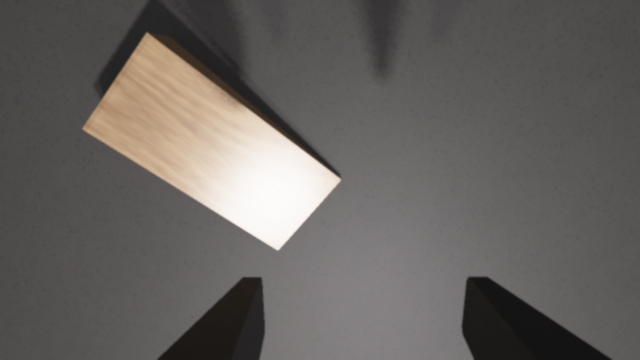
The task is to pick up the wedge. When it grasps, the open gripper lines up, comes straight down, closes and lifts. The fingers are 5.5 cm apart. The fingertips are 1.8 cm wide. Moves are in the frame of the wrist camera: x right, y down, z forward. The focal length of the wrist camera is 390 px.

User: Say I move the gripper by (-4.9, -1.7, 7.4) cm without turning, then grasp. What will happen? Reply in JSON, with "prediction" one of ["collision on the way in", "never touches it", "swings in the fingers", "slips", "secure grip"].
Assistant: {"prediction": "never touches it"}

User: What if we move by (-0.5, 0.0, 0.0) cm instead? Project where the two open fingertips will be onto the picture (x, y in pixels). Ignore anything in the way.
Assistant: (244, 303) and (444, 303)

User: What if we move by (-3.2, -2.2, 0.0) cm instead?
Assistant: (148, 225) and (348, 224)

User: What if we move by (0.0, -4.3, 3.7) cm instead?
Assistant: (278, 155) and (426, 154)
